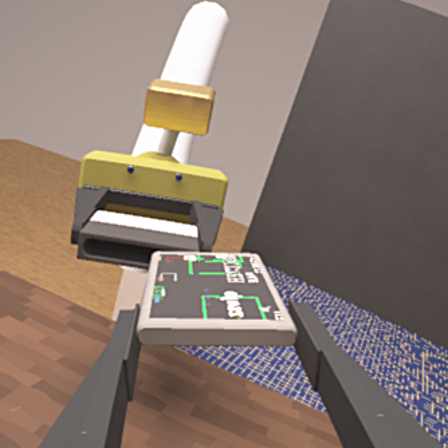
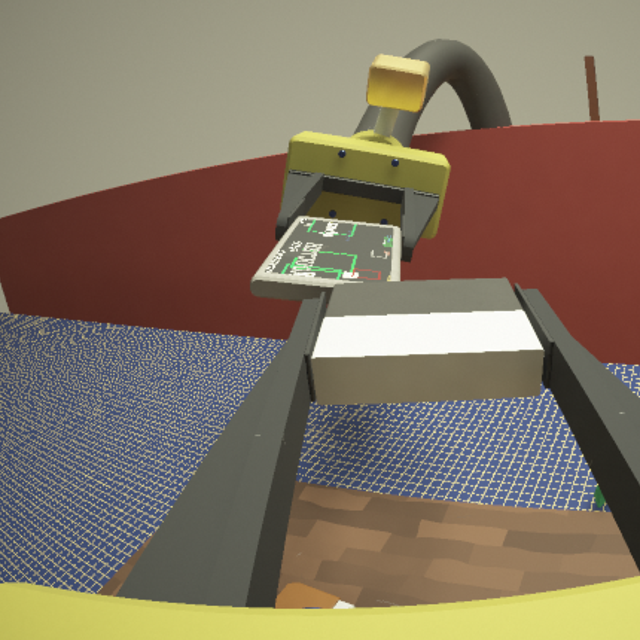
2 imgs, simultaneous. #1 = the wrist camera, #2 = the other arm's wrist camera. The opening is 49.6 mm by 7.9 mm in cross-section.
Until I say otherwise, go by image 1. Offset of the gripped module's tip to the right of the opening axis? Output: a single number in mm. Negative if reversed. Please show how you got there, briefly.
Tip at (206, 259), opening at (137, 254)
Gap along the axis ≈ 0.2 mm
Pushed straight in, it lands at (206, 259)
Its miss has a component of 69.3 px to the right
Scale that way ≈ 2.22 px/mm
Offset = 69.3 / 2.22 = 31.2 mm
Answer: 31.2
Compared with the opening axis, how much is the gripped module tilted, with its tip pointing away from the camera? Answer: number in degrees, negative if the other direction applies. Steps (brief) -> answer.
If it were straight, the gripped module would be seen about 16° from end-on
It's seen about 16° from end-on
Its tail end leans 16 - 16 = 0°
Answer: 0
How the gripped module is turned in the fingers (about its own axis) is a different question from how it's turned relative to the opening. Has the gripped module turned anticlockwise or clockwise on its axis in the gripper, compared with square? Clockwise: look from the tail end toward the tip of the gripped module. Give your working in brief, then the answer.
Across its tip, its midline runs from (154, 258) to (257, 261)
Square in the fingers, that would run from (154, 261) to (257, 258)
So it's rolled about 4° clockwise
Answer: clockwise
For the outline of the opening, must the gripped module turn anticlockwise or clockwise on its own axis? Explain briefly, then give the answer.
Across its tip, its midline runs from (154, 258) to (257, 261)
Matched to the opening, that would run from (154, 251) to (256, 268)
So it's rolled about 9° anticlockwise
Answer: clockwise
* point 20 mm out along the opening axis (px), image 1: (132, 267)
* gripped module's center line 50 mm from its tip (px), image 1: (212, 298)
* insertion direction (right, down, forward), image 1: [-0.08, -0.41, 0.91]
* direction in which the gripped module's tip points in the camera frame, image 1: [-0.08, -0.41, 0.91]
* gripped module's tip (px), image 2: (323, 294)
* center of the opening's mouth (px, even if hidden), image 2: (421, 299)
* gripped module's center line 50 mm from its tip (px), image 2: (340, 248)
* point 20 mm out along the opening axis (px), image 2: (419, 277)
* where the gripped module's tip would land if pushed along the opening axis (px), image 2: (323, 294)
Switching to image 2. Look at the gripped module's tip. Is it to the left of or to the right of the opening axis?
left
